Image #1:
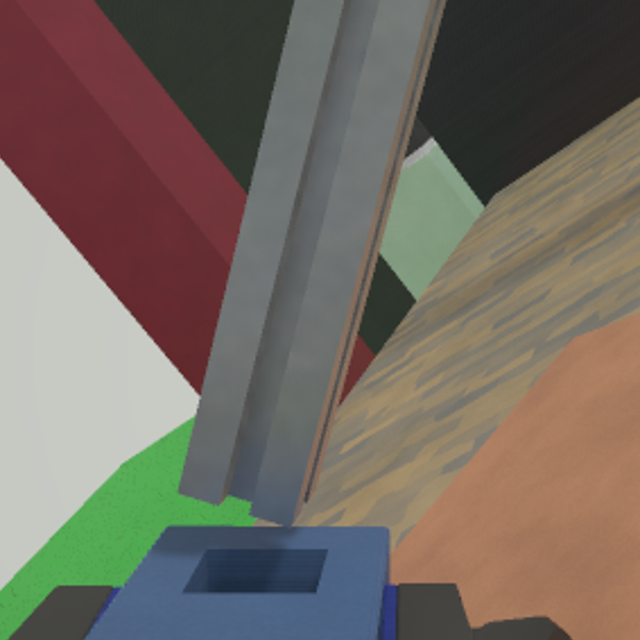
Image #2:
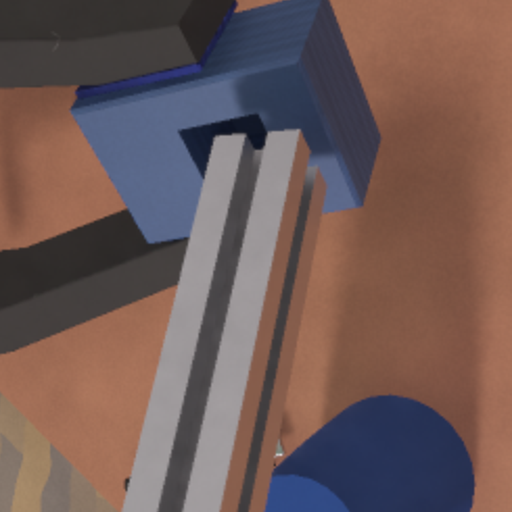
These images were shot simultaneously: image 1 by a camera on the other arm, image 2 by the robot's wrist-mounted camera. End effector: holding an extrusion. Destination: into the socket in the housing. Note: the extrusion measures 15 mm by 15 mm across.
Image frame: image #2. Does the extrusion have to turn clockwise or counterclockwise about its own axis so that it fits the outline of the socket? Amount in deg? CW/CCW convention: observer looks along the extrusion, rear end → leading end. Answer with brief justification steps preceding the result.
Across its leading end, its midline runs from x=231, y=164 to x=314, y=158
Matched to the socket, that would run from x=233, y=167 to x=312, y=155
So it's rolled about 6° clockwise
=> counterclockwise, 6°
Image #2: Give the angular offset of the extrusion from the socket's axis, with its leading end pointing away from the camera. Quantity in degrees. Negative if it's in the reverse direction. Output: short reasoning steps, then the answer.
Leading end at x=272, y=161
50 mm back along its center line: x=213, y=429
If it were straight, that would be at x=193, y=377
The difference has a component of 52.6 px away from the camera
At about 4.23 px/mm, that's 52.6 / 4.23 = 12.4 mm
Its rear end leans asin(12.4 / 50) = 14° that way, so its leading end points toward the camera
=> -14
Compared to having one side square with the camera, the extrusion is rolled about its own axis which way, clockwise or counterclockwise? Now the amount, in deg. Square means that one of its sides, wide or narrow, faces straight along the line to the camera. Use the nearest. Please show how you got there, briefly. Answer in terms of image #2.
Across its leading end, its midline runs from x=231, y=164 to x=314, y=158
Square to the camera, that would run from x=228, y=151 to x=315, y=171
So it's rolled about 27° counterclockwise
=> counterclockwise, 27°
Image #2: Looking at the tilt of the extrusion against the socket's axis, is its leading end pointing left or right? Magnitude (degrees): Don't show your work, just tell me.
left, 7°
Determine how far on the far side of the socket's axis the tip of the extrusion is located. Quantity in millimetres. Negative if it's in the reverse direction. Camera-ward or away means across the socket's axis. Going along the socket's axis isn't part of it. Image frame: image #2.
-8.4
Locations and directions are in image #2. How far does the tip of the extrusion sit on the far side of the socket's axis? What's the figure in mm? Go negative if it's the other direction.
-8.4
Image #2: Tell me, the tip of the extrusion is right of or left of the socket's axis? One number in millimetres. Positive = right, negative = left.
6.1
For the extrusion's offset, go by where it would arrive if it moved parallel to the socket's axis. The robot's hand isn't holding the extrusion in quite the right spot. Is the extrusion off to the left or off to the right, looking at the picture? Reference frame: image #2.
It's off to the right.
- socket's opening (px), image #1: x=258, y=570
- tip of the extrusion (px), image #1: x=249, y=491
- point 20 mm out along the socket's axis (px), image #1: x=254, y=412
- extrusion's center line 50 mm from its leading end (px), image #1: x=344, y=117
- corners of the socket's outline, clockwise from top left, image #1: x=206, y=549, x=328, y=549, x=316, y=593, x=181, y=593
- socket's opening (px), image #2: x=235, y=158
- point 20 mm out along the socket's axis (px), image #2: x=206, y=231
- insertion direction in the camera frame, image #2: [0.20, -0.75, 0.63]
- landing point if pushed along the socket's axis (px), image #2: x=281, y=136
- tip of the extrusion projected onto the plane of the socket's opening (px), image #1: x=250, y=544
